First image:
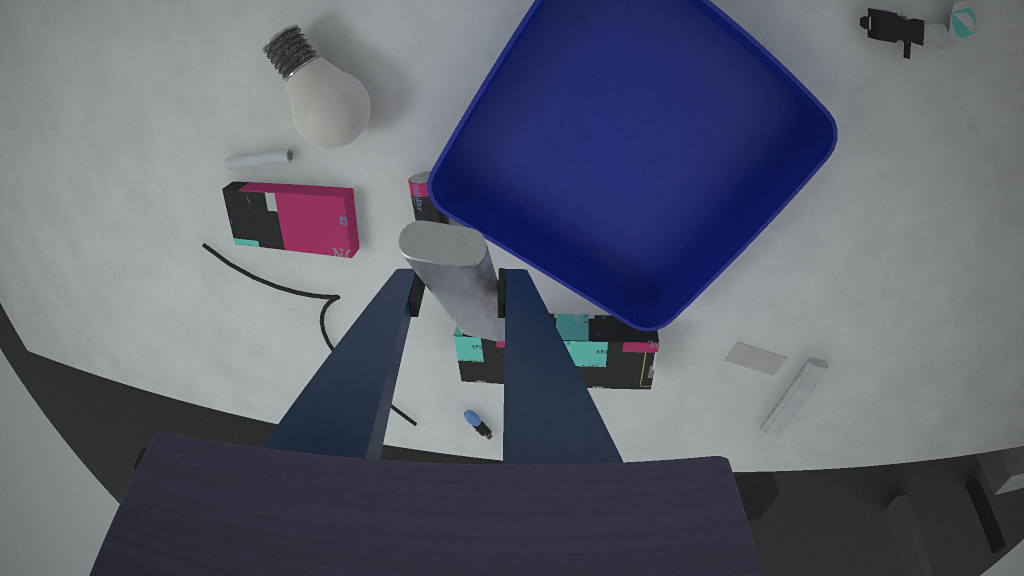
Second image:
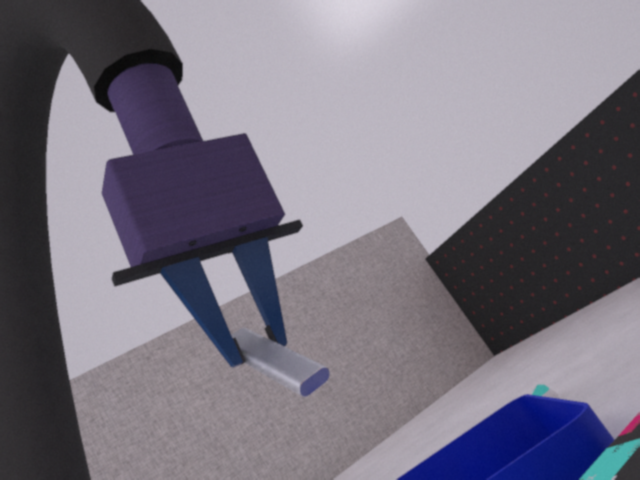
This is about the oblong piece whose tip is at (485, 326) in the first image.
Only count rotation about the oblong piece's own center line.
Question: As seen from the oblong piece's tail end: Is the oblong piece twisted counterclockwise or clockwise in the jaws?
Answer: Clockwise
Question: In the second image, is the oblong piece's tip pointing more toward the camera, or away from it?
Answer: Toward
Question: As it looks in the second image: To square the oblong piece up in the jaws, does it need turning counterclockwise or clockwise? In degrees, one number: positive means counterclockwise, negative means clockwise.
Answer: -12
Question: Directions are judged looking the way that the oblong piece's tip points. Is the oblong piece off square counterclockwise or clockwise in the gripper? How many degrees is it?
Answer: 12° clockwise
